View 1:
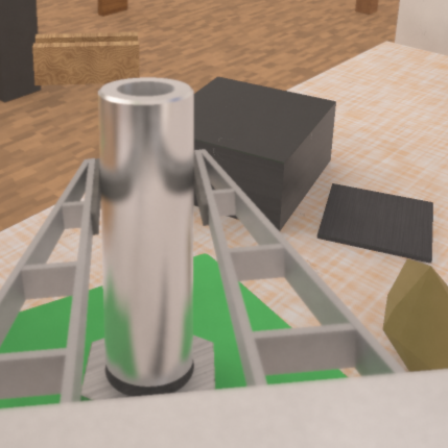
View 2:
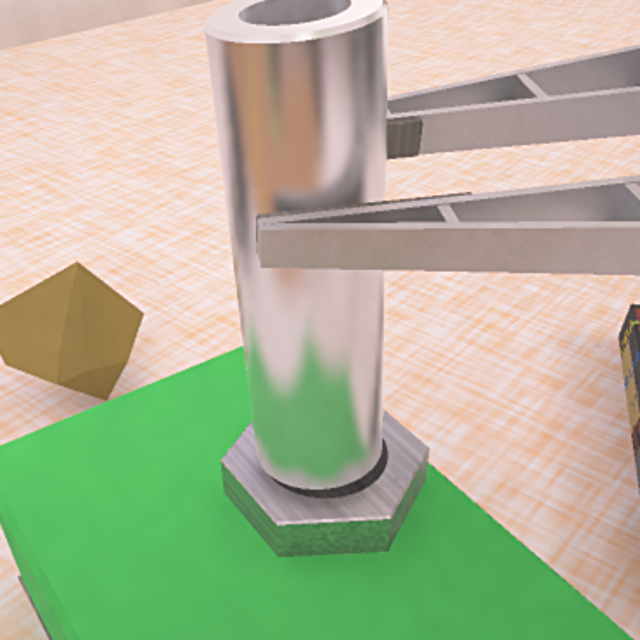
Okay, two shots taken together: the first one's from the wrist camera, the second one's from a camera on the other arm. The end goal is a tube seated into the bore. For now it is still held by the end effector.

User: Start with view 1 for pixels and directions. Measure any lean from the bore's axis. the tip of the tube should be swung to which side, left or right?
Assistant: right

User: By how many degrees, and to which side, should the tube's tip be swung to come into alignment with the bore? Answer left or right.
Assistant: 2.4 degrees, right

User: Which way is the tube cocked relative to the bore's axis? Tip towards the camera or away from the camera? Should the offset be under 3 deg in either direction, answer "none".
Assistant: none
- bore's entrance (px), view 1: [149, 365]
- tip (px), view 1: [149, 356]
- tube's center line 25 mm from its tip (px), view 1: [148, 271]
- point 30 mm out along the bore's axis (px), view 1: [143, 266]
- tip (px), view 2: [318, 445]
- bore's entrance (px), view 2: [324, 452]
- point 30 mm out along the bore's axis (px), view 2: [326, 321]
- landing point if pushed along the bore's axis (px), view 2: [318, 453]
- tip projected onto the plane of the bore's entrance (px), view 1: [149, 362]
